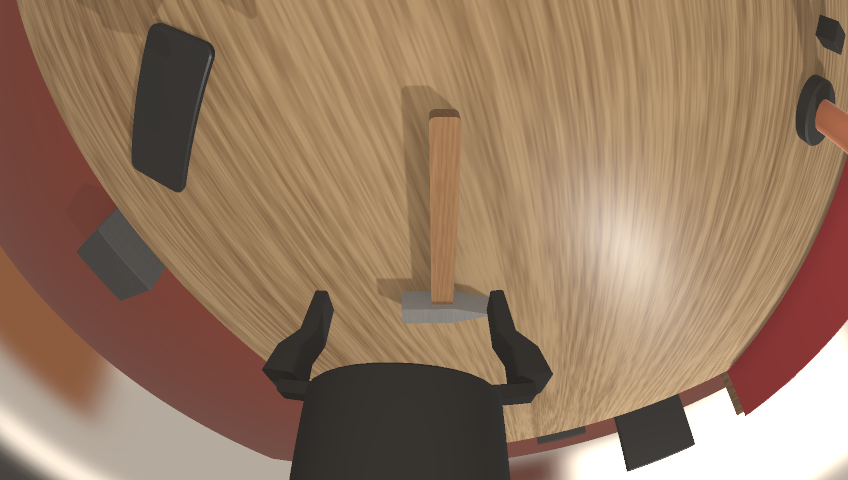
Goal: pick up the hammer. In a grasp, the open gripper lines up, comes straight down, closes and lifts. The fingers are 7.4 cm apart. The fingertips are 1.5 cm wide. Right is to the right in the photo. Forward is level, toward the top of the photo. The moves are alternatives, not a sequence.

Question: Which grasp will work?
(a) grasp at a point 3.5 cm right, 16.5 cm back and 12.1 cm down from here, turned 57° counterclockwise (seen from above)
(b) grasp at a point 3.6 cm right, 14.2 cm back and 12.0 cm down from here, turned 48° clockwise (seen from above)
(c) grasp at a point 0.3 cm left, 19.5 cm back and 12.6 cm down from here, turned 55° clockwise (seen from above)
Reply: (a)

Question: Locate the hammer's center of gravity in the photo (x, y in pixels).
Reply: (439, 299)

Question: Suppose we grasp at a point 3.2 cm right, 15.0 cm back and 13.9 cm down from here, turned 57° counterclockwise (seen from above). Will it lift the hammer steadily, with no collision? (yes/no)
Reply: no
